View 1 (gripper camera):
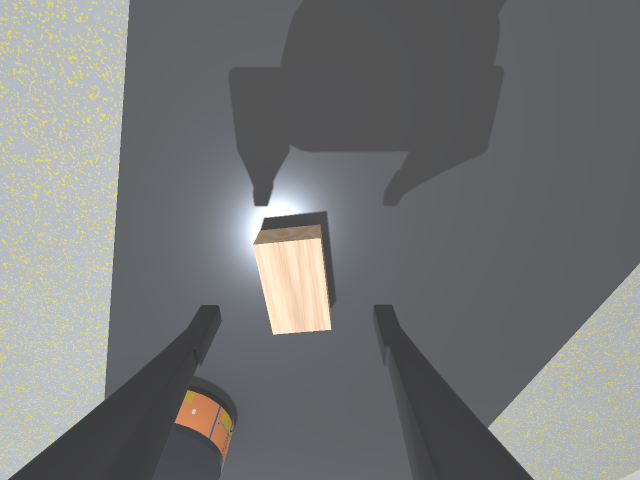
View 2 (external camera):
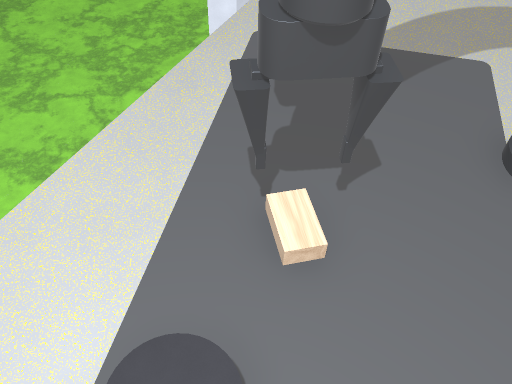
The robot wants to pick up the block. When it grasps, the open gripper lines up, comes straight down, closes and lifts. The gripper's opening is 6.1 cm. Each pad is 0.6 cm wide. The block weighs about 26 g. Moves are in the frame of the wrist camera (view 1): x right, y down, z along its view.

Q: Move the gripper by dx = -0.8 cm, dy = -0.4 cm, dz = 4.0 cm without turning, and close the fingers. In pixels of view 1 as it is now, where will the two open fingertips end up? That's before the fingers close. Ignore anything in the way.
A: (232, 288) and (345, 287)

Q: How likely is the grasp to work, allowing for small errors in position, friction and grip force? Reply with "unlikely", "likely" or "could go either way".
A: unlikely

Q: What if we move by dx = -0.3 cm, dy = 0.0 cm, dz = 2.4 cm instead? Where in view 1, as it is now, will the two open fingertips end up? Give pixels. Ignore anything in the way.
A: (230, 300) and (356, 300)

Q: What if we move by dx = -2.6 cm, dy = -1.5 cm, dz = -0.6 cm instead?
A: (146, 278) and (307, 278)

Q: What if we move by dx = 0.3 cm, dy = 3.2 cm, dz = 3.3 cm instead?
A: (247, 358) and (366, 358)
